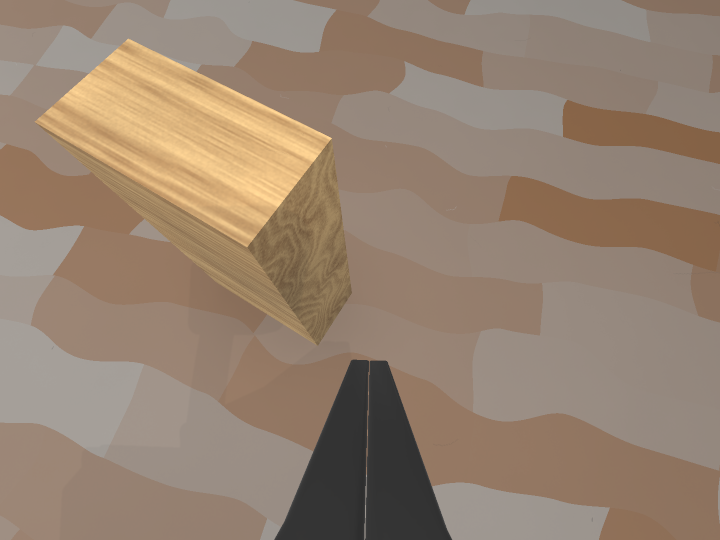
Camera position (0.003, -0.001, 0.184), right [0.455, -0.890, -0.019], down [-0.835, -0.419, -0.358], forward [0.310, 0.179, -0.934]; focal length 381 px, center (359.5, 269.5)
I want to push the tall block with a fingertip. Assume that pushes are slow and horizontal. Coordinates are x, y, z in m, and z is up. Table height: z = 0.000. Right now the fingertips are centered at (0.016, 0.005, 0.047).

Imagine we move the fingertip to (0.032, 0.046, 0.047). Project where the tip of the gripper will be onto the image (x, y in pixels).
(291, 284)

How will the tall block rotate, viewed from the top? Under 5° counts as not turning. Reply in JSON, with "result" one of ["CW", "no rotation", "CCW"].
{"result": "no rotation"}
